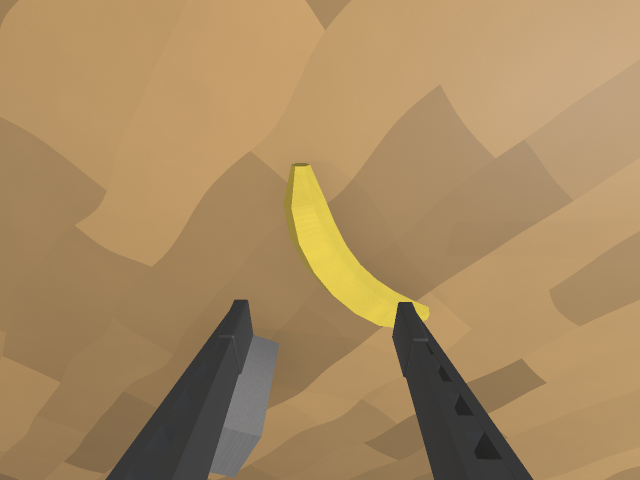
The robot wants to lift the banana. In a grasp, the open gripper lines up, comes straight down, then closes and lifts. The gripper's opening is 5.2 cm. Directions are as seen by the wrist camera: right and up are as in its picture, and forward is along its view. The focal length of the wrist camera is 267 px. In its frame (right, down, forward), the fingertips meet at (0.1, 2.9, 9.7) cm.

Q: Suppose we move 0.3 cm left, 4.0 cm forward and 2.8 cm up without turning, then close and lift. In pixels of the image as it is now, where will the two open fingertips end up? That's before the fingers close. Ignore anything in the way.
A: (265, 241) and (366, 242)

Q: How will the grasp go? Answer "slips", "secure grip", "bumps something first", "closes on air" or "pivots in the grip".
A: slips
